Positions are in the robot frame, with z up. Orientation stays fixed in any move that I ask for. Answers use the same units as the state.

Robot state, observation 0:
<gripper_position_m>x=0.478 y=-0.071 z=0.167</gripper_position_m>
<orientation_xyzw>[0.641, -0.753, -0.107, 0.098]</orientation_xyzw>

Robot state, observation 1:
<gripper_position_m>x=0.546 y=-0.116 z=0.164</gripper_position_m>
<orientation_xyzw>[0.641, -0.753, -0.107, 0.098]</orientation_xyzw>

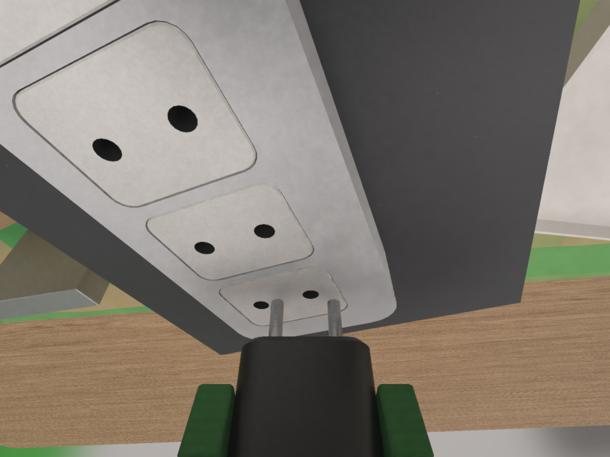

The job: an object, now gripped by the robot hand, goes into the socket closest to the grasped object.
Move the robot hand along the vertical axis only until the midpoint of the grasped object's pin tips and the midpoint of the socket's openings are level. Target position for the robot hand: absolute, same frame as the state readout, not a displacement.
x=0.546 y=-0.116 z=0.162
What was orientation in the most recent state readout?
[0.641, -0.753, -0.107, 0.098]
